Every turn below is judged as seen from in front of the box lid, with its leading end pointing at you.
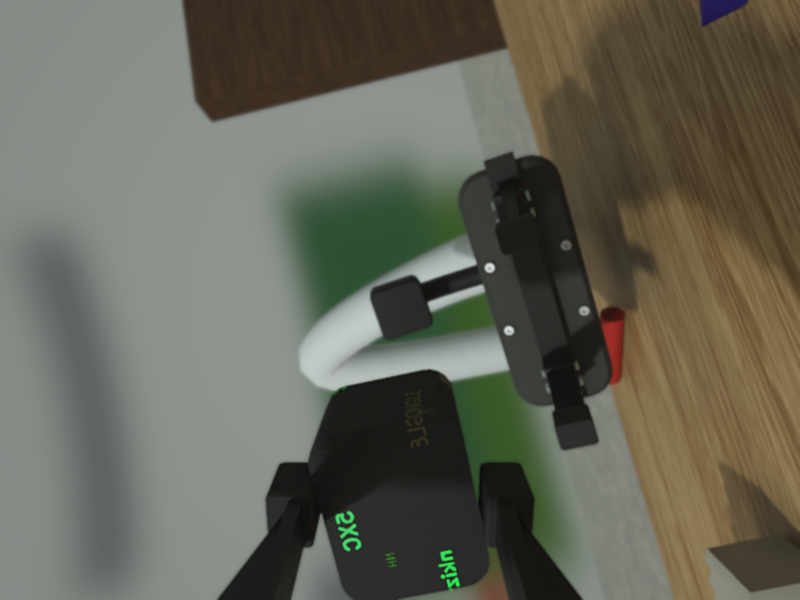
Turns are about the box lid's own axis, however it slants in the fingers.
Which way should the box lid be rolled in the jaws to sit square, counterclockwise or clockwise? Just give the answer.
counterclockwise
